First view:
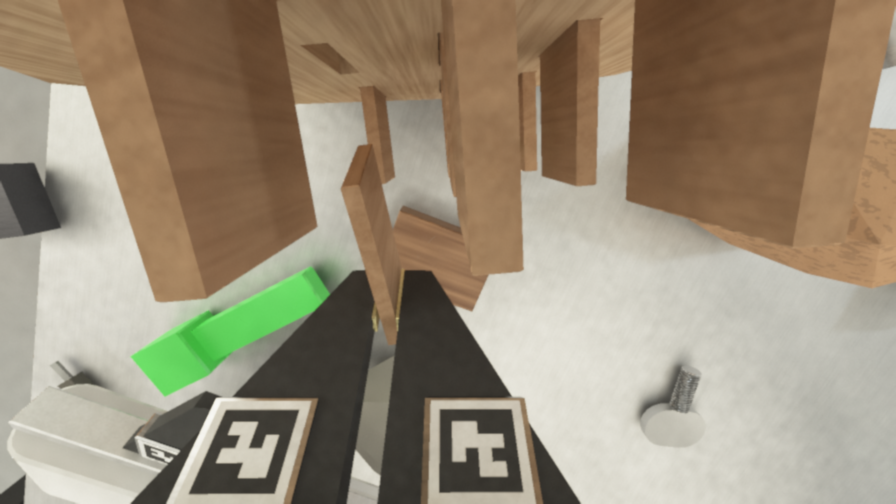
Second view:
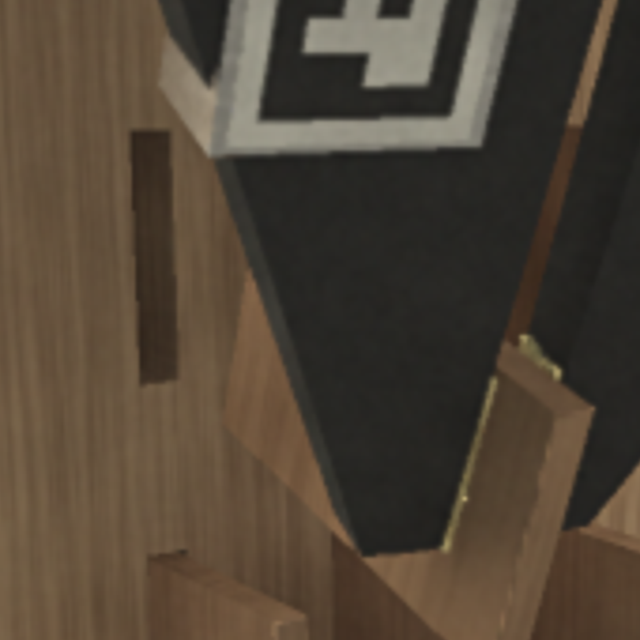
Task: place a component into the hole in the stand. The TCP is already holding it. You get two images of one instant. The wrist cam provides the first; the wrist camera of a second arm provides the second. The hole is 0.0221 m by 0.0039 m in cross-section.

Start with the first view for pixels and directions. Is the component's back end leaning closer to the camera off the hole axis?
no
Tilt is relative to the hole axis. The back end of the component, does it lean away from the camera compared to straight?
Yes
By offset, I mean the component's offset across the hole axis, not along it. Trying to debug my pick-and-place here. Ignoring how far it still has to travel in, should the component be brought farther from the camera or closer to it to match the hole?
Closer
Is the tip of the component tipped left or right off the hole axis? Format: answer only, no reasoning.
left
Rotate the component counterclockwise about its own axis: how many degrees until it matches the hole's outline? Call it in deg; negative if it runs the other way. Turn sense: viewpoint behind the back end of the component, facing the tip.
1
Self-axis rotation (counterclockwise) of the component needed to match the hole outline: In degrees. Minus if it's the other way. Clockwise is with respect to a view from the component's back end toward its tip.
1
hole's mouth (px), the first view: (335, 61)
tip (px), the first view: (358, 162)
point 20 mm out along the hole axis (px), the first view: (353, 179)
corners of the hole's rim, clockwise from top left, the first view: (299, 45), (327, 42), (360, 72), (340, 74)
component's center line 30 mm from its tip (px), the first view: (390, 283)
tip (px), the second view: (257, 304)
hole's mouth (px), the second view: (155, 259)
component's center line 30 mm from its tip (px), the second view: (464, 485)
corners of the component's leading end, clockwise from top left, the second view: (261, 180), (295, 178), (254, 417), (221, 421)
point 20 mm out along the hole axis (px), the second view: (264, 282)
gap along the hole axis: 17.1 mm
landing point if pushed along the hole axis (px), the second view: (165, 282)
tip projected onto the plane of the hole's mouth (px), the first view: (343, 63)
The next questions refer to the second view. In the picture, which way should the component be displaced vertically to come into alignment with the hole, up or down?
Up
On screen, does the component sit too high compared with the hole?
No
